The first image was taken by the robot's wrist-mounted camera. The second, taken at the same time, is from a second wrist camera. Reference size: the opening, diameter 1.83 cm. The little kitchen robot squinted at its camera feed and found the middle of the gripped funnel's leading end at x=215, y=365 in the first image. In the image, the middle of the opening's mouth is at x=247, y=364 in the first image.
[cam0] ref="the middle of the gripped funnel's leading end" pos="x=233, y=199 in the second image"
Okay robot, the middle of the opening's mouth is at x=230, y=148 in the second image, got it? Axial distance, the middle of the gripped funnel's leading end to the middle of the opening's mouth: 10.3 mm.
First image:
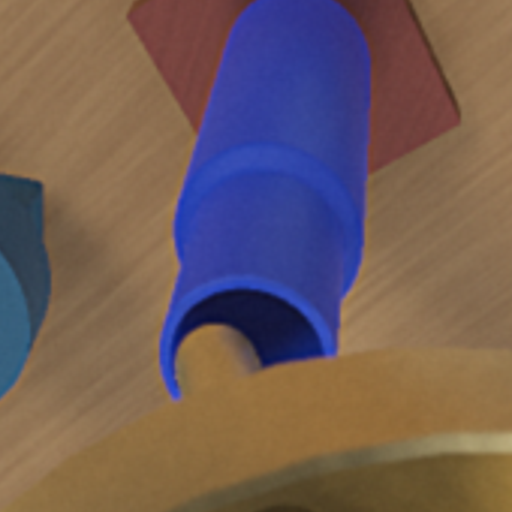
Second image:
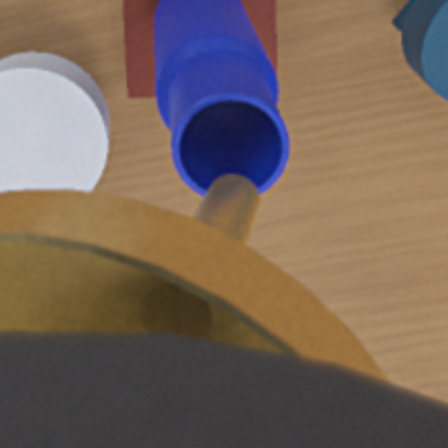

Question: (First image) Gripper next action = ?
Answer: Swing the gripped funnel's rear end 11 deg left and 9 deg farther from the camera, pivoting on its tip. Move the gripped funnel 3.5 mm right and 4.3 mm farther from the camera. Then push it straight in.
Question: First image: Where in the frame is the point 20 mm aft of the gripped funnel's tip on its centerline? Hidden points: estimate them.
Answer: x=241, y=441
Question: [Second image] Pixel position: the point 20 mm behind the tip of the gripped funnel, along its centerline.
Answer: x=211, y=245
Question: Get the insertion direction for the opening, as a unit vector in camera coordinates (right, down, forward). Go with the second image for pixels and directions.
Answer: [0.09, -0.28, 0.96]
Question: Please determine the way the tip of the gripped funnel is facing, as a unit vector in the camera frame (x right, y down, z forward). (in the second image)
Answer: [0.34, -0.26, 0.91]
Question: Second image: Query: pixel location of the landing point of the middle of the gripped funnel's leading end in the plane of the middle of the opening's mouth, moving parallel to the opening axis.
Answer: x=229, y=177
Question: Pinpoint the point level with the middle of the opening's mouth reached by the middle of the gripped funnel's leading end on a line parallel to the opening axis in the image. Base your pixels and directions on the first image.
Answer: x=224, y=323
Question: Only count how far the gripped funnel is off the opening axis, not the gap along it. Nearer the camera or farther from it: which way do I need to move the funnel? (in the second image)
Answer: Nearer the camera.
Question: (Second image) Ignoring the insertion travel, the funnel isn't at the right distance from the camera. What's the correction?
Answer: Bring it closer to the camera.
